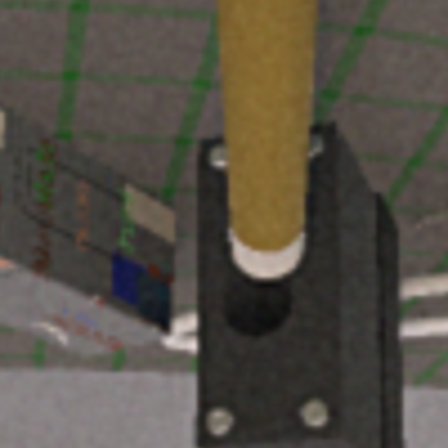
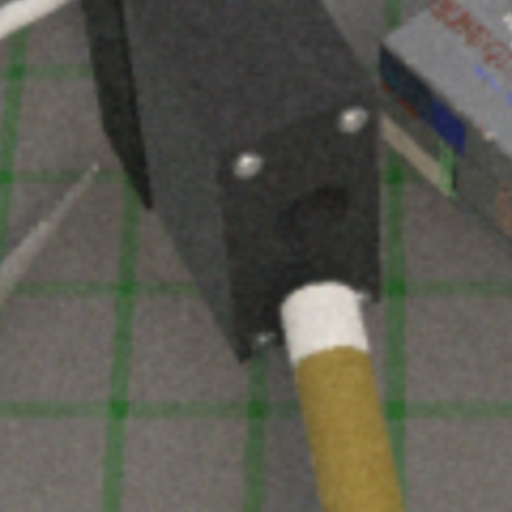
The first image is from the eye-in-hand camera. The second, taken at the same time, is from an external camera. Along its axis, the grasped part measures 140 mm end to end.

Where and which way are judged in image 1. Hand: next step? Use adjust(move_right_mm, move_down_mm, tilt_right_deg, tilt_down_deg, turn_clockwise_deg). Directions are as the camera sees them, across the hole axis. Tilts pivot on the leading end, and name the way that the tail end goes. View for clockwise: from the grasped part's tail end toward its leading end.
adjust(-6.0, 6.9, -16, 0, 0)
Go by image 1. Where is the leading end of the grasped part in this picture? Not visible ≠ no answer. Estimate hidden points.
(267, 247)
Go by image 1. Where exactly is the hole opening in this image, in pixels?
(257, 303)
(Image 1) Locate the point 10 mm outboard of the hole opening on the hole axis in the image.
(243, 287)
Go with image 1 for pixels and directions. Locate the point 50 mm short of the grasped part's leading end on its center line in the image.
(267, 136)
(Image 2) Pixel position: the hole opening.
(314, 213)
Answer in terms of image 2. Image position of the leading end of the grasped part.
(318, 300)
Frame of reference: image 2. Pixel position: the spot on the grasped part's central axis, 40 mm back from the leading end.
(359, 495)
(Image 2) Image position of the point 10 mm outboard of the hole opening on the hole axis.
(338, 254)
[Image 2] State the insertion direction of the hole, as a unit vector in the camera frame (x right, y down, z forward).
[-0.43, -0.70, 0.57]
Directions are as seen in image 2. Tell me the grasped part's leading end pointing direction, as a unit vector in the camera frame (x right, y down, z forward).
[-0.17, -0.77, 0.62]
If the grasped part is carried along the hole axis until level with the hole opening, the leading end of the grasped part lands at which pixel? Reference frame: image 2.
(286, 245)
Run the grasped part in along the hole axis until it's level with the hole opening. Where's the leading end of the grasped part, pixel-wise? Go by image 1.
(284, 270)
